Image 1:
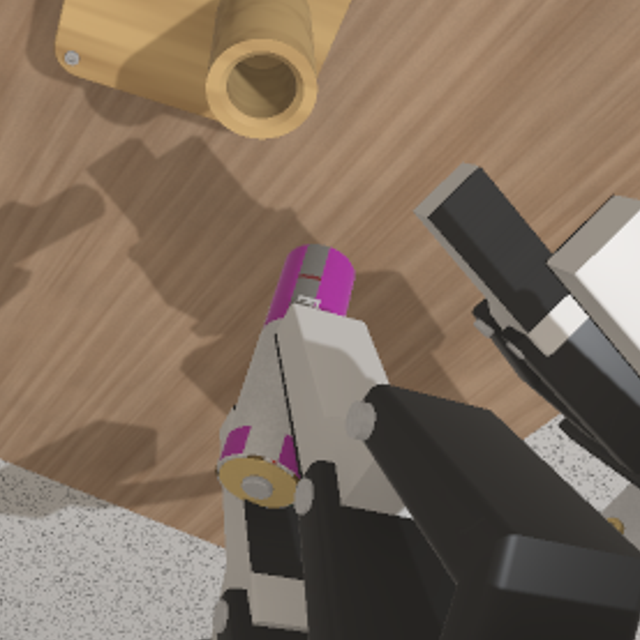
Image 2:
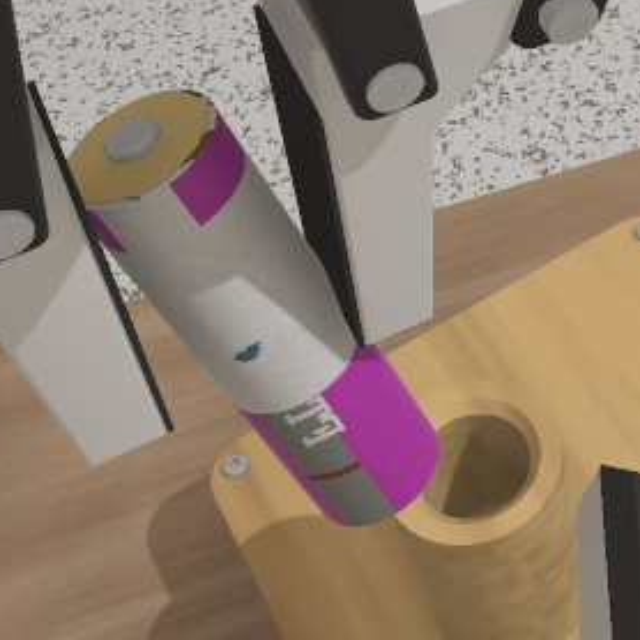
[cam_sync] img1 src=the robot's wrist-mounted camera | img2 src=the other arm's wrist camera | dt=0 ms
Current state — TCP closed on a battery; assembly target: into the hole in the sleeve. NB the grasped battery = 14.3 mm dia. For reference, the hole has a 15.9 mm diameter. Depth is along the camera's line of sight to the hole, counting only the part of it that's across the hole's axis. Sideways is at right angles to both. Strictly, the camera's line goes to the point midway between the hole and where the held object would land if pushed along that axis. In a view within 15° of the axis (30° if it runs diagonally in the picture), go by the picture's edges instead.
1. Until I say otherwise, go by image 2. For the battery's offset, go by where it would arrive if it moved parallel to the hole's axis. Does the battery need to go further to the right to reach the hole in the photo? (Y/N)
Y
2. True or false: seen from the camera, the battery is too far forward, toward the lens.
True
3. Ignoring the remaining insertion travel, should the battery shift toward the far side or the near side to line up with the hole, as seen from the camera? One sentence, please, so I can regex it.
It should shift toward the far side.
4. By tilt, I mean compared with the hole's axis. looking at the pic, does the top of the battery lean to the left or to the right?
left
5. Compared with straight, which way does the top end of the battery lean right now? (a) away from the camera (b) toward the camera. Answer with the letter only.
a
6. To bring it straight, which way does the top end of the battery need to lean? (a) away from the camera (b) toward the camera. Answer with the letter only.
b
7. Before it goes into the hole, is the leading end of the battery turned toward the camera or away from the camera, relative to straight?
toward
